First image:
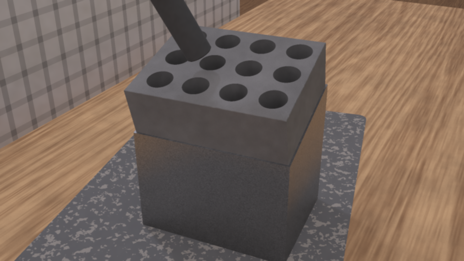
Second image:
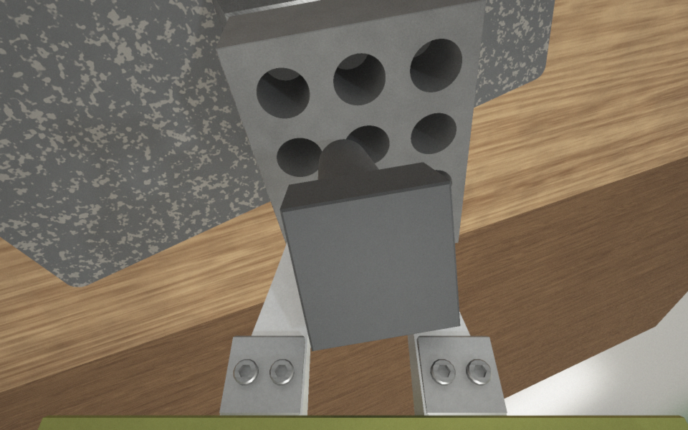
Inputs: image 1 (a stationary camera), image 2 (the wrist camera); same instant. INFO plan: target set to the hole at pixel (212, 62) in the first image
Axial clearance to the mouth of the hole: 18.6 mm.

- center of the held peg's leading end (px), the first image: (199, 54)
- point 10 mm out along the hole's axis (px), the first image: (211, 54)
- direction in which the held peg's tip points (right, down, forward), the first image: [0.47, 0.76, 0.46]
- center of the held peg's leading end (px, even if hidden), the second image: (343, 164)
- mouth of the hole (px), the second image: (366, 146)
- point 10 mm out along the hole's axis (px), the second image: (369, 156)
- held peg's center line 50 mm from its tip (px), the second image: (350, 187)
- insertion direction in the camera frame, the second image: [-0.11, -0.67, 0.73]
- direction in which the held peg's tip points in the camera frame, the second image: [-0.06, -0.31, 0.95]
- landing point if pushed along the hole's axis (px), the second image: (339, 145)
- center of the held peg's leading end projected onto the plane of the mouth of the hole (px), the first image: (202, 70)
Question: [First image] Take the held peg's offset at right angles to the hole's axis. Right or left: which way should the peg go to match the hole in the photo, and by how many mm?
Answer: Right, 11 mm
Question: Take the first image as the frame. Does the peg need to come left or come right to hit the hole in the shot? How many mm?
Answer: Right, 11 mm
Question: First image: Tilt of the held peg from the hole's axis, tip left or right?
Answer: right
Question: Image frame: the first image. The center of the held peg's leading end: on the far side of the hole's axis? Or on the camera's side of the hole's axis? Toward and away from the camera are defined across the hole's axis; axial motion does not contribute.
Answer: camera's side
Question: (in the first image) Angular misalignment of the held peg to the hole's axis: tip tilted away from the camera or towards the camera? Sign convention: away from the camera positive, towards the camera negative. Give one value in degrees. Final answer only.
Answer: -13
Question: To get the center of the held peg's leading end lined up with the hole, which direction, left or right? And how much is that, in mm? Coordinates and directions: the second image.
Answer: right, 14 mm
